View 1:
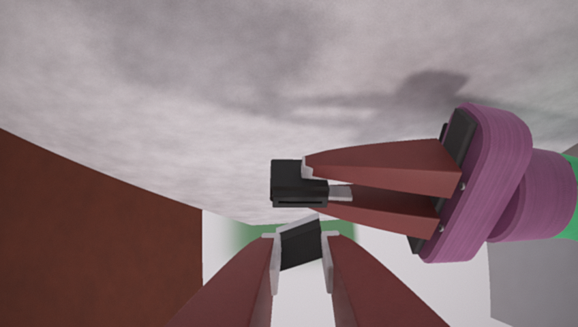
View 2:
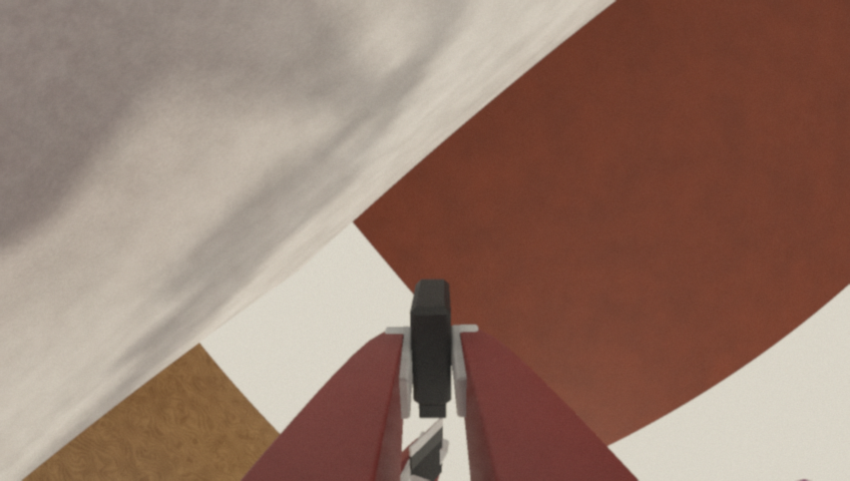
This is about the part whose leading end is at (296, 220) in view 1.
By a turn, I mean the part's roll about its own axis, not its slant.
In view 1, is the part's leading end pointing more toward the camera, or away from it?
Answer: away
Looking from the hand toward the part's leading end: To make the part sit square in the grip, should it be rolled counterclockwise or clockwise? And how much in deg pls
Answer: clockwise, 23.1°
